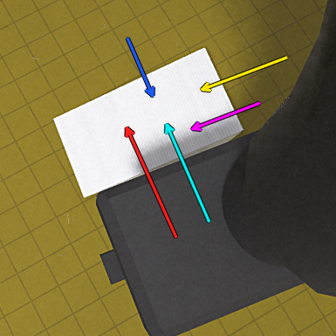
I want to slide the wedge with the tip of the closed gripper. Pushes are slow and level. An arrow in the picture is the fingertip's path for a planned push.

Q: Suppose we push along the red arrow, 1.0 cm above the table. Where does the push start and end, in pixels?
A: From (176, 236) to (126, 128)

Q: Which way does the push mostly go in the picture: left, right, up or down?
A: up

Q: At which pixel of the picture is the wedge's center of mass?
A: (161, 119)

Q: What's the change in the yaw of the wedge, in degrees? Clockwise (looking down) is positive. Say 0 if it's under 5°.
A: 31
